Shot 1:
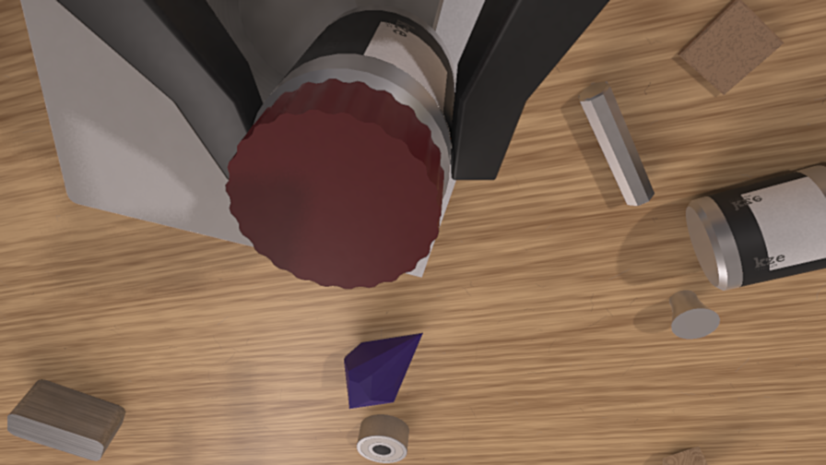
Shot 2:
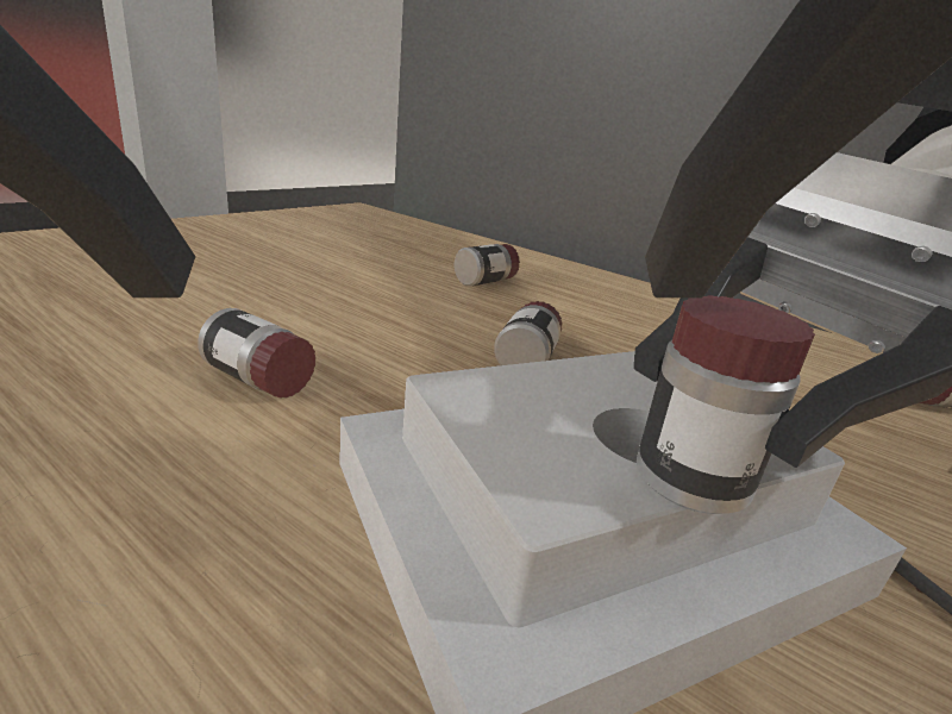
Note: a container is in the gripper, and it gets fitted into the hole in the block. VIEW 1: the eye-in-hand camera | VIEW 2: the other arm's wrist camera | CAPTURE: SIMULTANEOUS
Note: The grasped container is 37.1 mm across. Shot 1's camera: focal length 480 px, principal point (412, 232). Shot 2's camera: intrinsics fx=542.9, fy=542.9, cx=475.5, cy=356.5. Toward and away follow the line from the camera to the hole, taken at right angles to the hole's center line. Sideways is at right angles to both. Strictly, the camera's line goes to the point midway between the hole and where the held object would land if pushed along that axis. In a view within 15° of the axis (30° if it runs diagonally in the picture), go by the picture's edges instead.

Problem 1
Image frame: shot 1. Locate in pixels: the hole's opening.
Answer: (284, 37)

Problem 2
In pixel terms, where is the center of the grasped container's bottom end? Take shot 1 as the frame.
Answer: (382, 80)

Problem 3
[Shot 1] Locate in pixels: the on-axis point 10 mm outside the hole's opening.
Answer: (271, 49)

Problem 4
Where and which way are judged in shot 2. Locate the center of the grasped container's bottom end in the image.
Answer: (691, 479)

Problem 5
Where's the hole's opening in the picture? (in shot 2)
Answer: (647, 436)

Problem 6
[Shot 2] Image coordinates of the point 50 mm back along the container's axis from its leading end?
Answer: (737, 342)

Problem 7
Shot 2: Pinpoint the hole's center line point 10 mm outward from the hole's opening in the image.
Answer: (653, 413)

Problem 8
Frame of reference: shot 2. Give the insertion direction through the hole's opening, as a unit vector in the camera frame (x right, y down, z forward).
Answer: [-0.11, 0.90, 0.42]

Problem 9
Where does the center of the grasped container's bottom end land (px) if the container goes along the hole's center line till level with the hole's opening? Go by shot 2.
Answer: (691, 480)

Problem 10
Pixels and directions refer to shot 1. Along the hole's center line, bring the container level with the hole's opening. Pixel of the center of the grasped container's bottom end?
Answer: (383, 79)

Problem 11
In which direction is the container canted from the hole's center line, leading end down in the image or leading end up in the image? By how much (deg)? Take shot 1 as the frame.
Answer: up, 1°

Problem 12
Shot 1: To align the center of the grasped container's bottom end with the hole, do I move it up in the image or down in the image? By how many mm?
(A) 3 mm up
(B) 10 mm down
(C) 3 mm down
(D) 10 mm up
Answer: D

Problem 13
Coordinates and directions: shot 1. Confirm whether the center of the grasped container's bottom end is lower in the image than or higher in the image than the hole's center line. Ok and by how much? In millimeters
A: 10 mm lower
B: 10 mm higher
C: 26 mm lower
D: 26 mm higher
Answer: A
